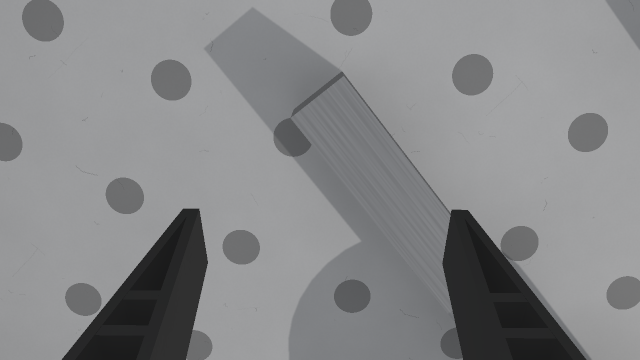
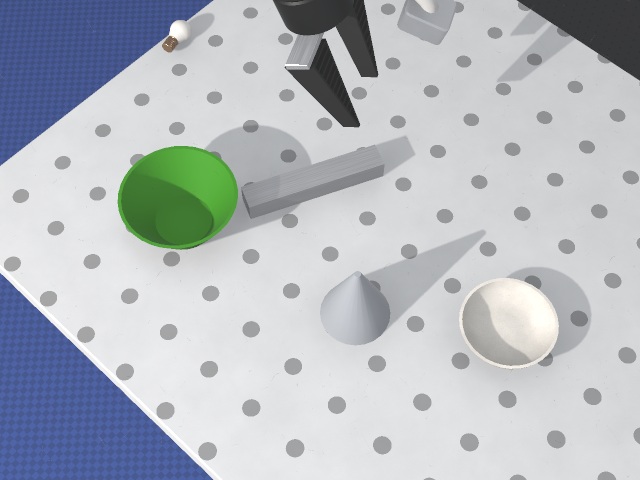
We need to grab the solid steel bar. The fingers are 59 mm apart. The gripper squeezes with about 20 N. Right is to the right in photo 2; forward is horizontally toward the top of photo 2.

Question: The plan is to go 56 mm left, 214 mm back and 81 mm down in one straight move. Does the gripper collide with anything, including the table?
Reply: No
